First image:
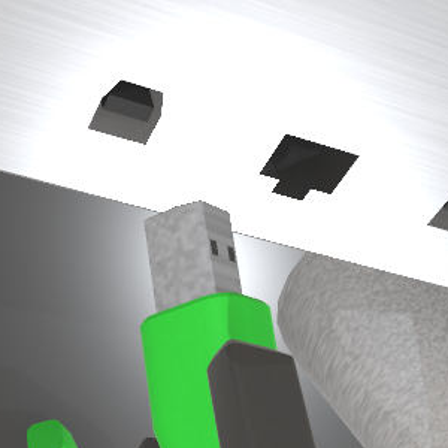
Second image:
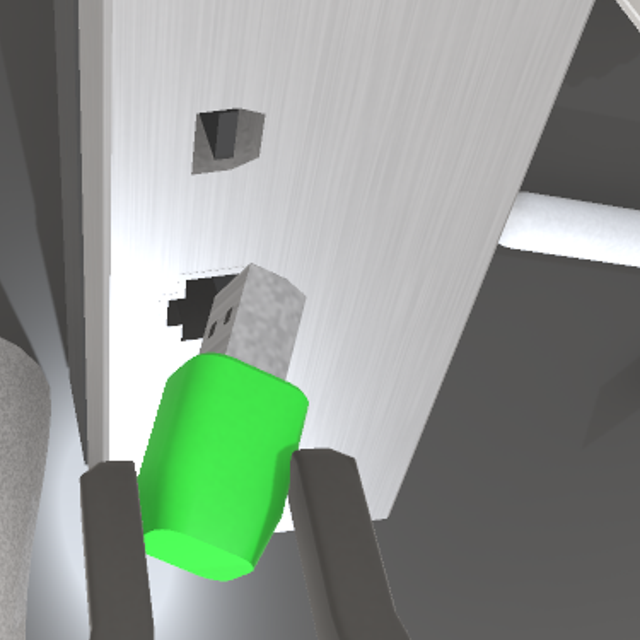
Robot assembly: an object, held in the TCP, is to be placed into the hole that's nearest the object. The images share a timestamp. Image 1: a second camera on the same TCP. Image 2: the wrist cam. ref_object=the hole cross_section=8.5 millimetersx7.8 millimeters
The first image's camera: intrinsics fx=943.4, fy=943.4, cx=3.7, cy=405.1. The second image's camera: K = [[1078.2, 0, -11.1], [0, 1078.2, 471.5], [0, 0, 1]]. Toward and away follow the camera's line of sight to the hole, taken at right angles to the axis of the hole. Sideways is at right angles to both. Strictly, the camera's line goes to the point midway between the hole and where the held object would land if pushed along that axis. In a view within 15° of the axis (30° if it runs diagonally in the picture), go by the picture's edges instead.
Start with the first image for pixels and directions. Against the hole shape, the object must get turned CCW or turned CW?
CCW

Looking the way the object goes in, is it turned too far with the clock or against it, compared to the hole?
With it

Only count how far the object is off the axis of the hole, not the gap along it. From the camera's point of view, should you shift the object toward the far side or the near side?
The near side

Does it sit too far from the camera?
Yes.

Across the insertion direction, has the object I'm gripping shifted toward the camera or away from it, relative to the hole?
It has shifted away from the camera.

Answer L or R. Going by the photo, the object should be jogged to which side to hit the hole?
L

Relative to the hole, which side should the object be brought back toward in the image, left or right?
Left

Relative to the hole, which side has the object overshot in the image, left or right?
Right

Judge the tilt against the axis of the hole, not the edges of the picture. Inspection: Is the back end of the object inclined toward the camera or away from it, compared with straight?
The back end is inclined 26° away from the camera.

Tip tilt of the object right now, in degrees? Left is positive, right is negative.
-6°

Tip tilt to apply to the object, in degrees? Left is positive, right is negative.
+6°
